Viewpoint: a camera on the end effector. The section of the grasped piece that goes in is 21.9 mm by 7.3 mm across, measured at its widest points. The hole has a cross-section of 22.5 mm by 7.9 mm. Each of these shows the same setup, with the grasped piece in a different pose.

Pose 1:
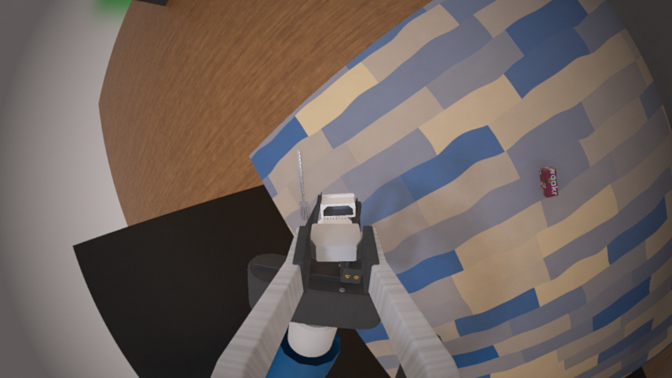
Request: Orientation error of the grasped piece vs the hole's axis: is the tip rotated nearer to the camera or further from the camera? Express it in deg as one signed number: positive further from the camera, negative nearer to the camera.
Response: -1
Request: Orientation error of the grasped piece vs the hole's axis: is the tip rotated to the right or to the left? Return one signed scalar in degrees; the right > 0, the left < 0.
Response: -1

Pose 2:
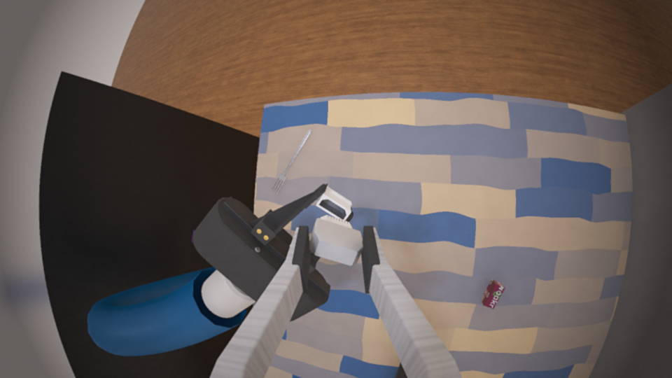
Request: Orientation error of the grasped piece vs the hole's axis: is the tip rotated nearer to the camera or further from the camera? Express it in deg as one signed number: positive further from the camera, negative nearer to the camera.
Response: 0
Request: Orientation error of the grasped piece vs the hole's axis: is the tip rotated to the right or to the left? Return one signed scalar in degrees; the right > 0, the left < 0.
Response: 0

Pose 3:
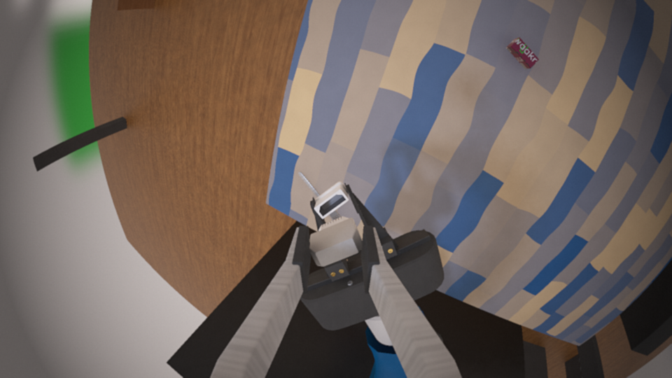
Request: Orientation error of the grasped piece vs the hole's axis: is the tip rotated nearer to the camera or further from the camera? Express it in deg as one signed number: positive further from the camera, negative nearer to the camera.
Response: 2
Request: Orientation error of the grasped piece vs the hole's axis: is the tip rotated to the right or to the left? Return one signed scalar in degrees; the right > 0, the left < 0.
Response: -3

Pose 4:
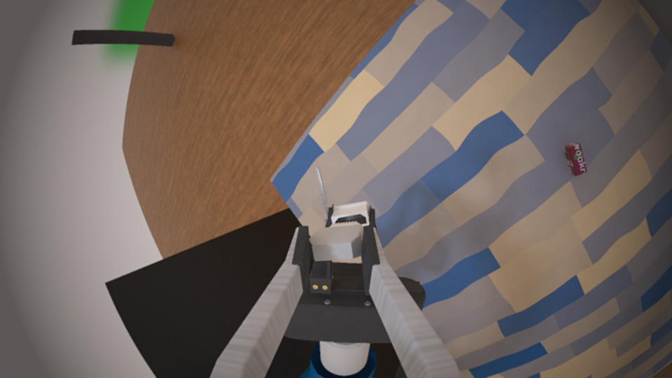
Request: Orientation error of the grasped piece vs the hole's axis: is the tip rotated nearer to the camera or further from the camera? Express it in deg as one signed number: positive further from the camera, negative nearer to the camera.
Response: 1
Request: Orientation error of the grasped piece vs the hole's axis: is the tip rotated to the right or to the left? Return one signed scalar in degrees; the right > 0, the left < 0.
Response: 6
